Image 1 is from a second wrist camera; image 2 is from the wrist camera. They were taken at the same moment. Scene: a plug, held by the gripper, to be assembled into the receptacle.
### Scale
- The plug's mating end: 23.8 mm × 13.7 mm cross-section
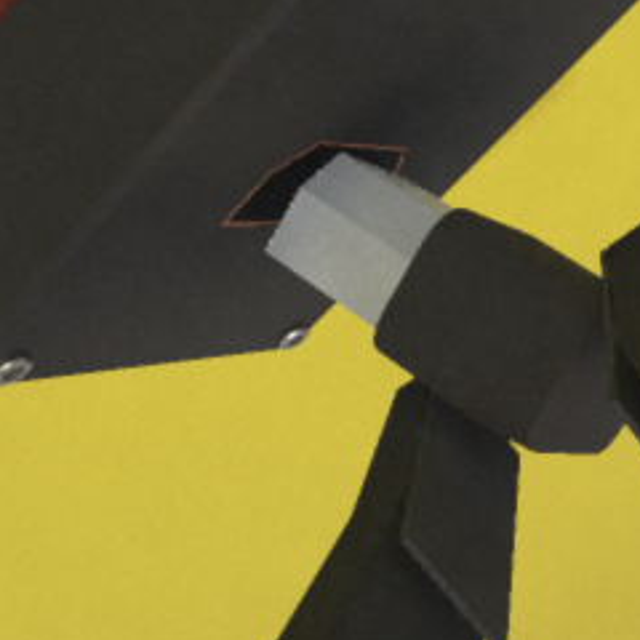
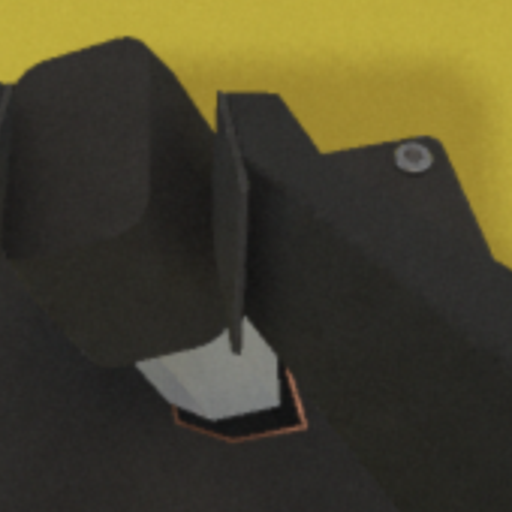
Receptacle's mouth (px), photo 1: (327, 185)
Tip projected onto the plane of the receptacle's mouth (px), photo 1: (327, 185)
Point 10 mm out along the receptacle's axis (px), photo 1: (369, 248)
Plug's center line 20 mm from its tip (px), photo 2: (151, 239)
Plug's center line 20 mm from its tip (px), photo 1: (471, 297)
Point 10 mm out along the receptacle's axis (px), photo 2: (219, 301)
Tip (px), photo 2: (220, 327)
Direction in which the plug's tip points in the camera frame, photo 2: [0.43, 0.66, 0.62]
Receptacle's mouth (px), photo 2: (221, 350)
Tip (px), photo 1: (346, 214)
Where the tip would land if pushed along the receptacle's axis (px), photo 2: (221, 350)

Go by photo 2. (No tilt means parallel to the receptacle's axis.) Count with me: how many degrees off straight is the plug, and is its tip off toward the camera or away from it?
4 degrees, away from the camera.

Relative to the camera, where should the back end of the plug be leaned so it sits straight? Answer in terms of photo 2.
Away from the camera

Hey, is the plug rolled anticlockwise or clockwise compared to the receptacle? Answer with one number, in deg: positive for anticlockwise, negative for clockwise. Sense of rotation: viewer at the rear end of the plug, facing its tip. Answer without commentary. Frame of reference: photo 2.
-11

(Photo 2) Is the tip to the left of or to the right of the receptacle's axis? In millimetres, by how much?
0 mm

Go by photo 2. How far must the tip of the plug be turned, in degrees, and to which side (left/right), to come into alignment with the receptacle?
22 degrees, left

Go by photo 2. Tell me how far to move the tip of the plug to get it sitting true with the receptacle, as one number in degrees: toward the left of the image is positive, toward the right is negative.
22°
